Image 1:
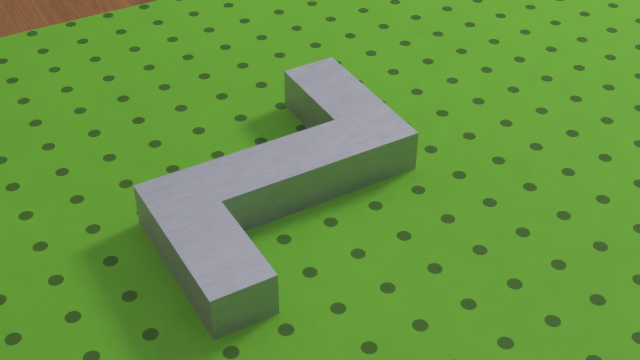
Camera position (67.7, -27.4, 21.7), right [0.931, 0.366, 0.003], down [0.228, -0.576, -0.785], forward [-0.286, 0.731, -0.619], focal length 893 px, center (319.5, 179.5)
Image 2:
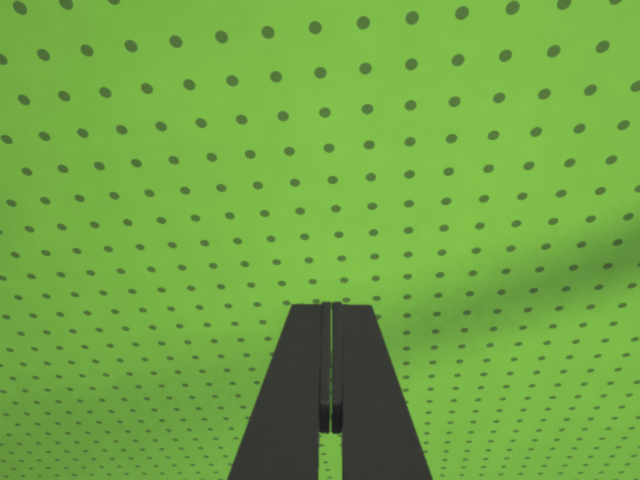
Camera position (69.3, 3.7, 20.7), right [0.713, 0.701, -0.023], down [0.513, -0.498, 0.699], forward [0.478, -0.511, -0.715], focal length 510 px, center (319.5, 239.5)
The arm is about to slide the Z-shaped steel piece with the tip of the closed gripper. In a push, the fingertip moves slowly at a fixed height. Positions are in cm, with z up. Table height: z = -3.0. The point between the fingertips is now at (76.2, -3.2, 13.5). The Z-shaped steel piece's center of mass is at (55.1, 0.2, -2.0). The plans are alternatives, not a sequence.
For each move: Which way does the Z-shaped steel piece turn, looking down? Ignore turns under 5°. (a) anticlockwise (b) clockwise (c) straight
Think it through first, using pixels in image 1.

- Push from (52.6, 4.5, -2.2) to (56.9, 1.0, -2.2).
Center of mass: (282, 176)
Path: (268, 117) to (326, 179)
Looking along the push, its line passes 1.7 cm left of the center of mass.
Pushing on the left turns it clockwise.
Answer: b

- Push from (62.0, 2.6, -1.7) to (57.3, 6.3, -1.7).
Center of mass: (282, 176)
Path: (450, 176) to (375, 108)
Looking along the push, its line passes 6.1 cm right of the center of mass.
Pushing on the right turns it counterclockwise.
Answer: a
